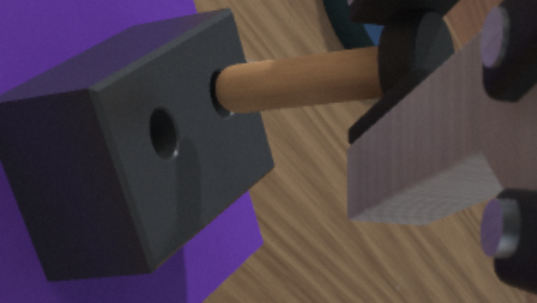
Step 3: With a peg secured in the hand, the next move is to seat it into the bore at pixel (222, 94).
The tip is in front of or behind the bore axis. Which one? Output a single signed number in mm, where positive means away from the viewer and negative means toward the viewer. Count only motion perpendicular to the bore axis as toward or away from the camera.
-9.5
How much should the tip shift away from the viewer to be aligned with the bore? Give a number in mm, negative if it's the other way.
9.5
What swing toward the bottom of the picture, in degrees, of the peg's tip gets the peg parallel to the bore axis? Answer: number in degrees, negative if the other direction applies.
1
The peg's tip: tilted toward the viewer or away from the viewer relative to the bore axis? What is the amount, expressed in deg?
away, 4°
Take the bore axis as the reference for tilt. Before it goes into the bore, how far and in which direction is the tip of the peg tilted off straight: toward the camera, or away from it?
4° away from the camera
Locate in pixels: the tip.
x=219, y=91
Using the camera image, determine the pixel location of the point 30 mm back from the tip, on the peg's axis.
x=430, y=65
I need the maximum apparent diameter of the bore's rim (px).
47 px
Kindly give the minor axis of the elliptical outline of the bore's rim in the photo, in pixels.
22 px
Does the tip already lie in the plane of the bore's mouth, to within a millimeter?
no
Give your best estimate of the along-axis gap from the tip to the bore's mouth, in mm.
5.1 mm
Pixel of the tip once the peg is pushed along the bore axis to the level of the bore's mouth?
x=186, y=96
